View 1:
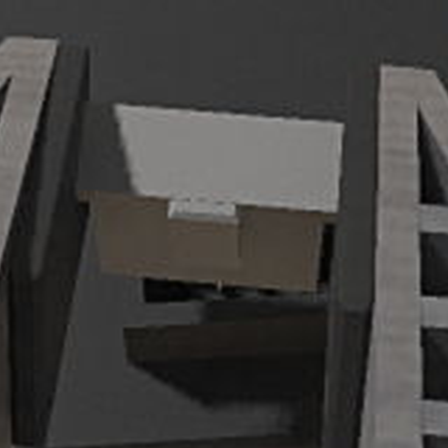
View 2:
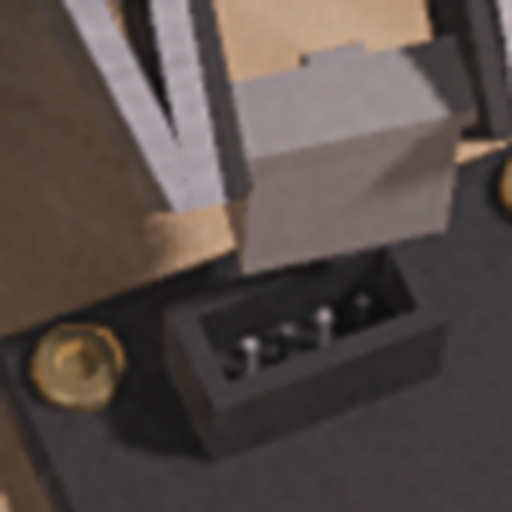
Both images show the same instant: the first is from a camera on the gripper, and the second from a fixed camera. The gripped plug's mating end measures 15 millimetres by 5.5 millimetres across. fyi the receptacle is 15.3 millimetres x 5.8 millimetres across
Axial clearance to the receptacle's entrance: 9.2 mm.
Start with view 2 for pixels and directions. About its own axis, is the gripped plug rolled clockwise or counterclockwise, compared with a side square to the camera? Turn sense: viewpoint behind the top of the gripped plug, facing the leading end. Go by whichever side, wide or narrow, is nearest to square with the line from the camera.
counterclockwise
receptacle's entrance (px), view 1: (243, 260)
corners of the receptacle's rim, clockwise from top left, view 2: (196, 317), (386, 244), (419, 309), (228, 383)
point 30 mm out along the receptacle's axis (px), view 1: (246, 106)
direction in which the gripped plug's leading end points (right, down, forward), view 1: [0.08, 0.45, 0.89]
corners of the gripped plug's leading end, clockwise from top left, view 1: (110, 201), (320, 219), (315, 293), (102, 274)
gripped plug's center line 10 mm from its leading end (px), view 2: (341, 152)
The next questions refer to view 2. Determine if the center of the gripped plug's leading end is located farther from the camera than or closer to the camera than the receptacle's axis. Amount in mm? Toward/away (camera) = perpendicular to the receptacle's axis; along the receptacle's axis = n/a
2.9 mm farther
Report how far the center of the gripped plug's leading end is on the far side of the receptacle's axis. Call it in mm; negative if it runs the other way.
2.9
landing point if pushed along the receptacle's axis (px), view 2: (327, 279)
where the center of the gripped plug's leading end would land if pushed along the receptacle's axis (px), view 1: (212, 287)
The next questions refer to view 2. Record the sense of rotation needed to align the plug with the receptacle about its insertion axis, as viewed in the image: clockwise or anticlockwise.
anticlockwise
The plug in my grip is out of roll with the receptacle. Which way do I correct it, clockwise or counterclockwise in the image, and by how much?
Counterclockwise, by 9°.
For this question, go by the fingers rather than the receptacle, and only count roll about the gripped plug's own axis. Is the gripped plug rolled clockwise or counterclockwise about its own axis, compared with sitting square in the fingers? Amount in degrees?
0°
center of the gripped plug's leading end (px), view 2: (334, 220)
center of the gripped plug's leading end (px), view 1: (211, 247)
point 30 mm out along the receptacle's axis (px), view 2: (328, 110)
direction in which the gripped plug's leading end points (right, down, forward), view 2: [0.00, 0.35, 0.94]
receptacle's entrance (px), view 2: (307, 313)
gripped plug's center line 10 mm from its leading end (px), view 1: (210, 198)
